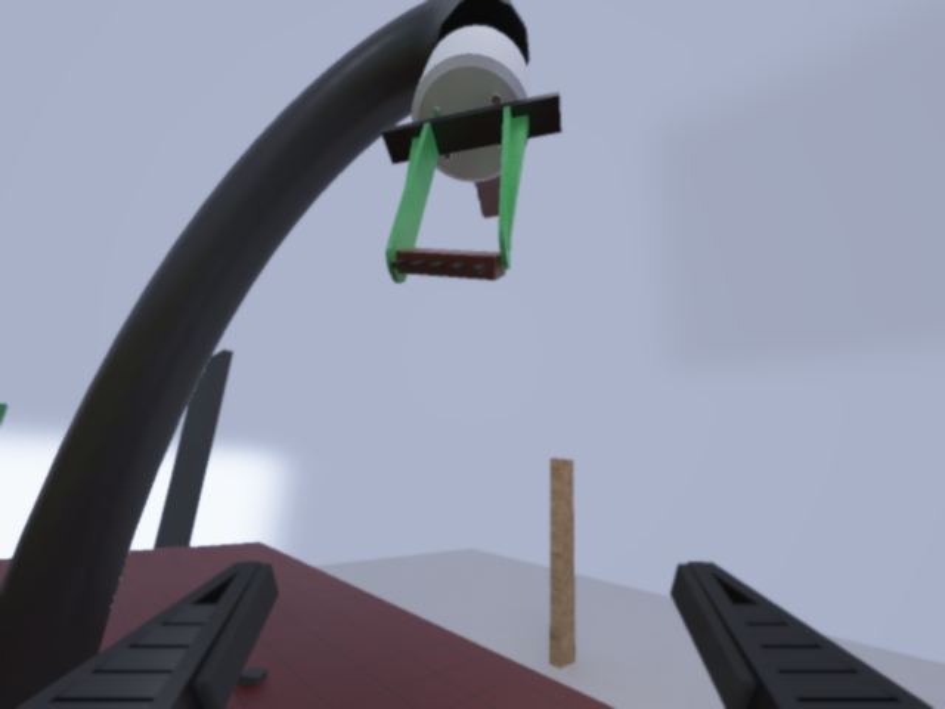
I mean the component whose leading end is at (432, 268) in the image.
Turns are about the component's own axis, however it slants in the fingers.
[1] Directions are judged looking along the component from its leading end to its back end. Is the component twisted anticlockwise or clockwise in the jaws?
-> clockwise

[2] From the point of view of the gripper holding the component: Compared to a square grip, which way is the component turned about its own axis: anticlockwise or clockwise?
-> anticlockwise
